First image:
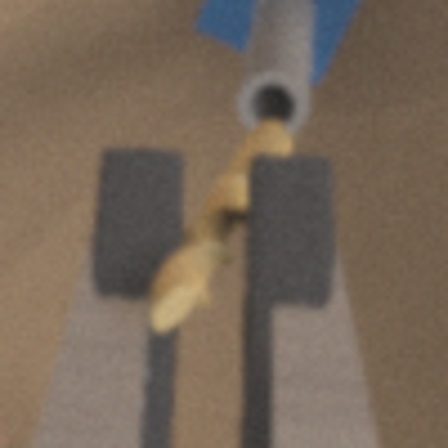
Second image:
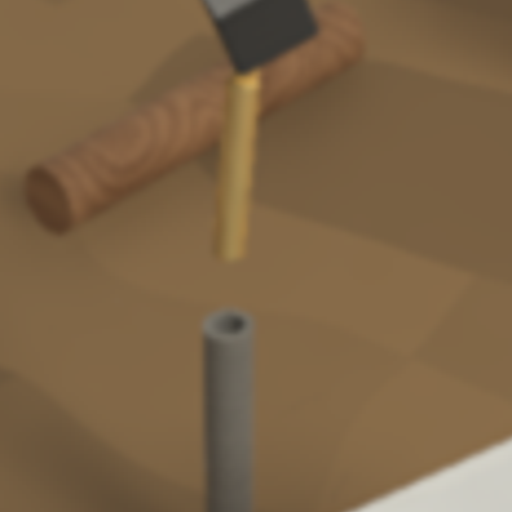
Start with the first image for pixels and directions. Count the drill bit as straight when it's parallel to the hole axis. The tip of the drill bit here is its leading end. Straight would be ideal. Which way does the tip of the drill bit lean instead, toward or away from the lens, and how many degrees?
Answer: Away from the lens, 5.8°
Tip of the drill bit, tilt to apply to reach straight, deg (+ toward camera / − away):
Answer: 5.8°
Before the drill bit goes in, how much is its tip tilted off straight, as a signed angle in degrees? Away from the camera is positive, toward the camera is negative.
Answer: +5.8°
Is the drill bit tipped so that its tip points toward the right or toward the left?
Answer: Its tip points toward the right.
